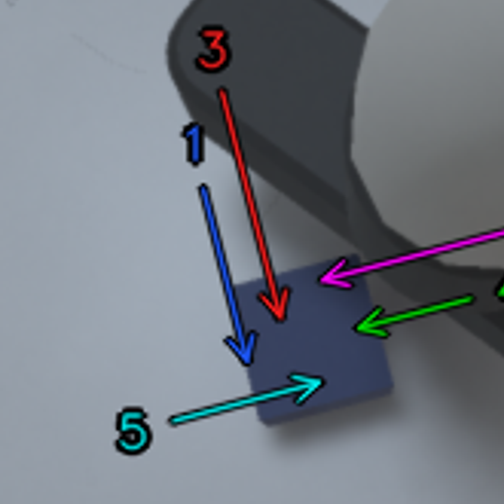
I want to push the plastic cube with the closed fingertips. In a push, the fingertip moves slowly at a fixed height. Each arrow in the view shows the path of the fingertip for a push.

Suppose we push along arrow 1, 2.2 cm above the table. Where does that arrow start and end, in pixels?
From [203, 188] to [246, 360]

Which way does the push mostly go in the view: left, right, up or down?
down

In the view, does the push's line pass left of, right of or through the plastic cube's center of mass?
Left of it

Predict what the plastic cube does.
It slides, and turns counterclockwise by about 50° (seen from above).
